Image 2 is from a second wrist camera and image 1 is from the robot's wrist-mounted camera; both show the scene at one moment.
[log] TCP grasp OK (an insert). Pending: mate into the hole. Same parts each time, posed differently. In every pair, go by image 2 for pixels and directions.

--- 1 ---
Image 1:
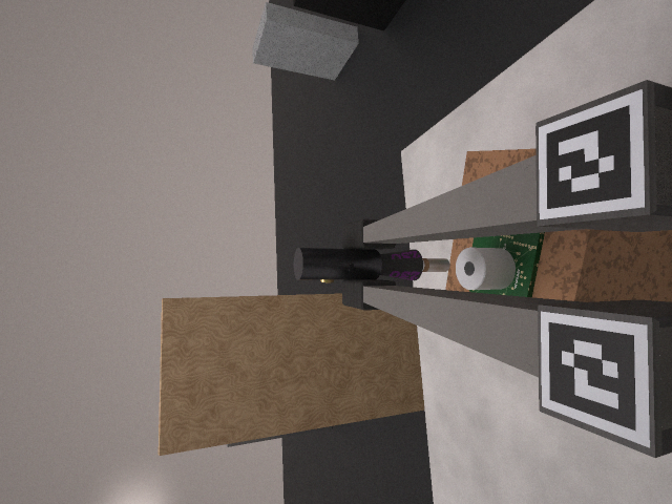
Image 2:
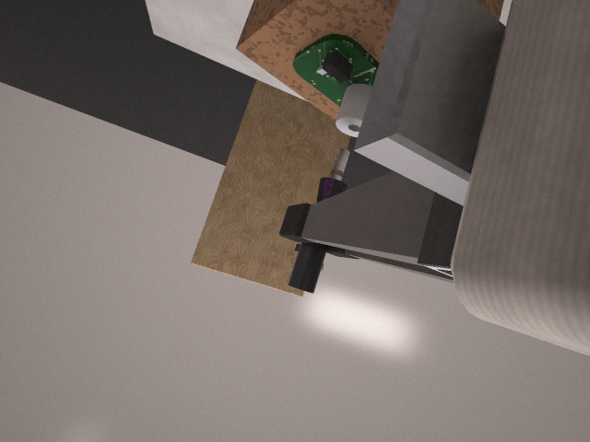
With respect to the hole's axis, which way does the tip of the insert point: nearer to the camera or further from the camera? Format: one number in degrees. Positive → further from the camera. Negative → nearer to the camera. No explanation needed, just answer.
-1
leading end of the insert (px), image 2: (343, 150)
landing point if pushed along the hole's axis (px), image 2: (350, 127)

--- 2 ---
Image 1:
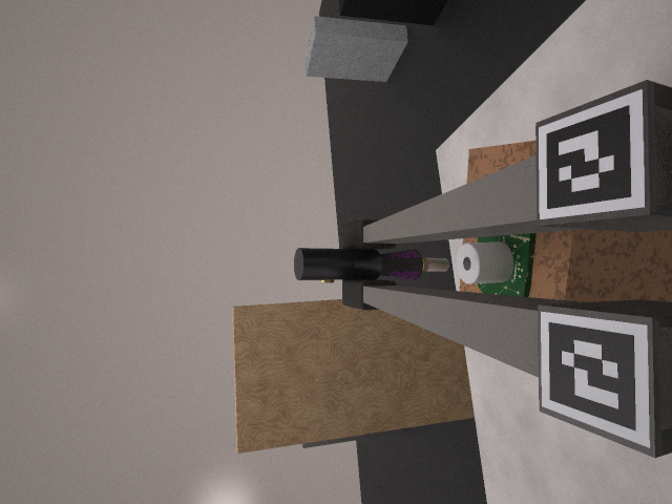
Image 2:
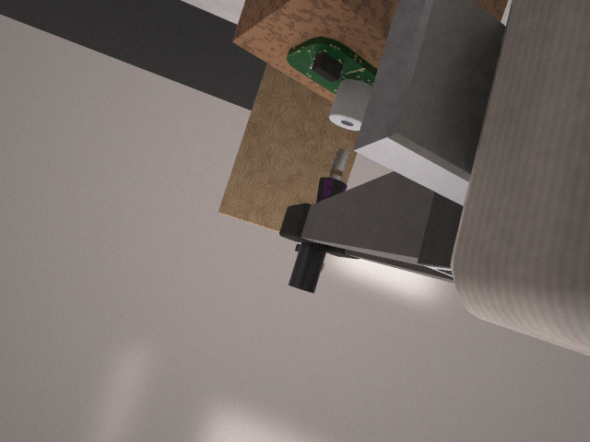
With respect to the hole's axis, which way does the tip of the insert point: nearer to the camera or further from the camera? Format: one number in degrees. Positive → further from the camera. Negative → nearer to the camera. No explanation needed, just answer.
10
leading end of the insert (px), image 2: (343, 150)
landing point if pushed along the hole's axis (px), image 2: (352, 121)

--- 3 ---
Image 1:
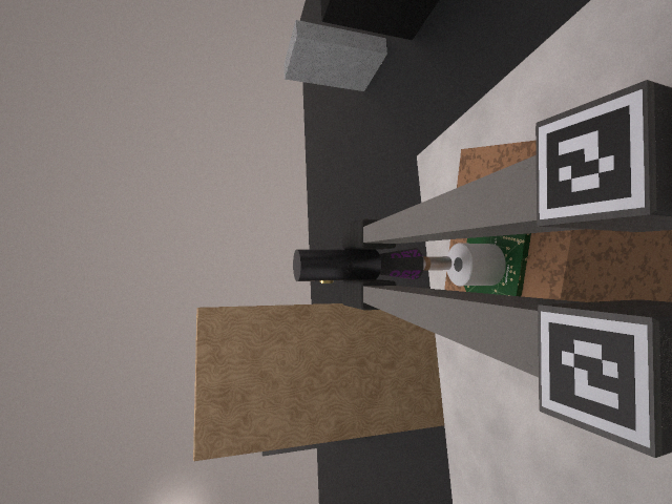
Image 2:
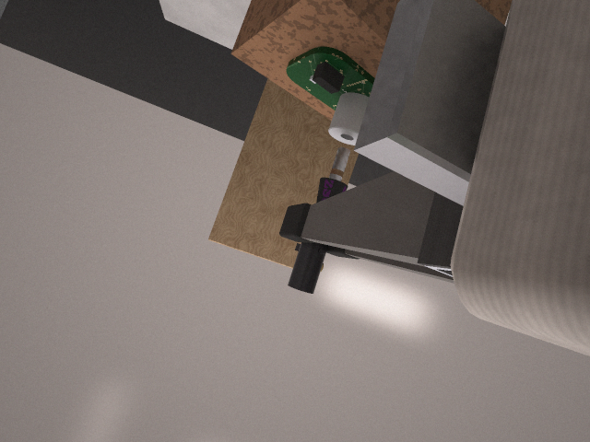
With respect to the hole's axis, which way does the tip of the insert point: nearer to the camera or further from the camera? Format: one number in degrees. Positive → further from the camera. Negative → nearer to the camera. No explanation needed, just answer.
1
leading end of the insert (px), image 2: (344, 149)
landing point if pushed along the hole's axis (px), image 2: (349, 135)

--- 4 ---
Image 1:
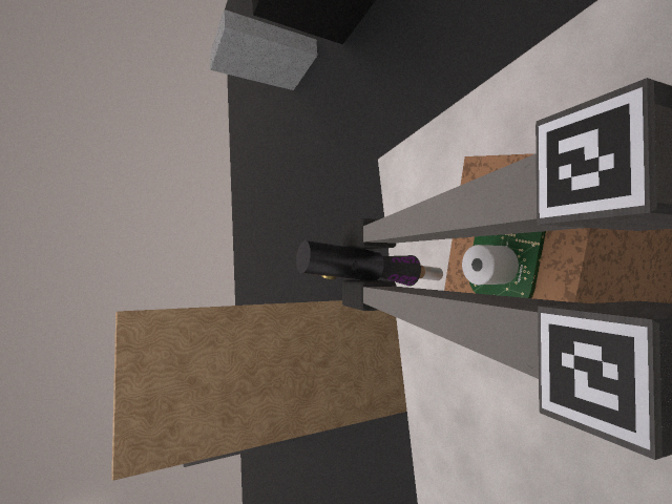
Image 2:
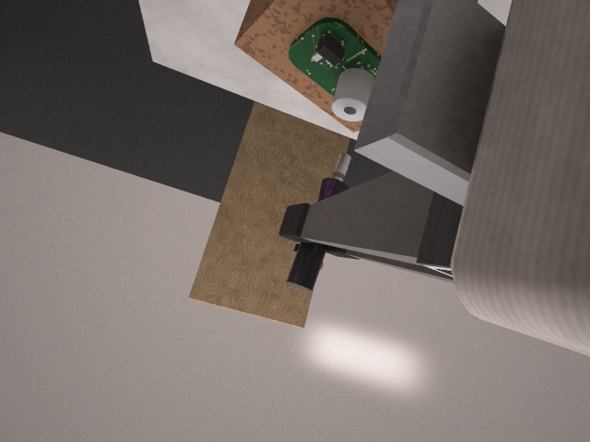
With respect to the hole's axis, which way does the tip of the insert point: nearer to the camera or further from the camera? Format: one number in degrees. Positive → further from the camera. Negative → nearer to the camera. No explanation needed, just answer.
3
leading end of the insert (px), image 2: (345, 156)
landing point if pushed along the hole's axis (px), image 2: (355, 115)
